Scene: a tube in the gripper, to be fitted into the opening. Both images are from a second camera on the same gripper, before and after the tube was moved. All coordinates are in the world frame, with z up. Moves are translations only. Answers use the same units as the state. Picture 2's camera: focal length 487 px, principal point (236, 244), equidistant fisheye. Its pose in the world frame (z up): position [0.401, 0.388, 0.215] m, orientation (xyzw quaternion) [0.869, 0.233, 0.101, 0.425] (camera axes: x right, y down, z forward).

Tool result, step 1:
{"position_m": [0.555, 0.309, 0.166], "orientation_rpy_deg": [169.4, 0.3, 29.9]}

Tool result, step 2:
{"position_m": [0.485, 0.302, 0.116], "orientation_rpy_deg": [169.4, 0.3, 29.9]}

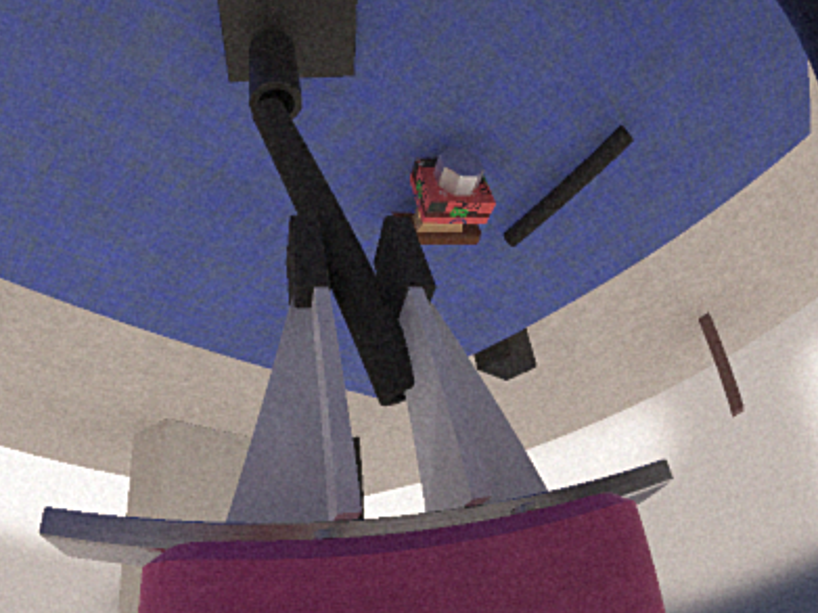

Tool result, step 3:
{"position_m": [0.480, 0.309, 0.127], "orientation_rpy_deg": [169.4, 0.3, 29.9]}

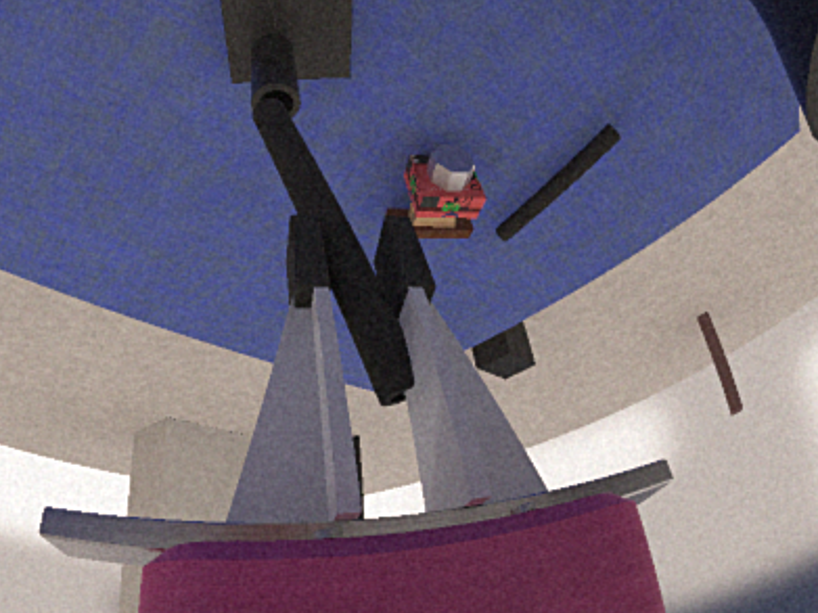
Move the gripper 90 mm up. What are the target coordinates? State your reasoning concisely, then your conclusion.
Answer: Now at [0.480, 0.309, 0.127]
Move by [0.000, 0.000, 0.090]
x: 0.480 + 0.000 = 0.480
y: 0.309 + 0.000 = 0.309
z: 0.127 + 0.090 = 0.217
Answer: [0.480, 0.309, 0.217]
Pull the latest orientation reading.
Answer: [169.4, 0.3, 29.9]
